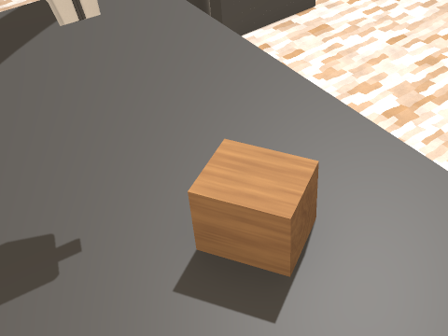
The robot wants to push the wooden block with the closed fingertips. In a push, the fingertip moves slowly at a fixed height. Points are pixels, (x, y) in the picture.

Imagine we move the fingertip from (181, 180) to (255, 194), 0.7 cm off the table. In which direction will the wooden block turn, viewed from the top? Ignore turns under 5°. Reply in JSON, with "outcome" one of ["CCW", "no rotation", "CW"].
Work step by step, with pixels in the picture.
In the picture, it goes mostly right.
The center of mass is at (256, 206). Projected to the push's height, it's at (257, 227).
The push's line passes above the center of mass.
Pushing right, above the center of mass, turns it clockwise.
Answer: {"outcome": "CW"}
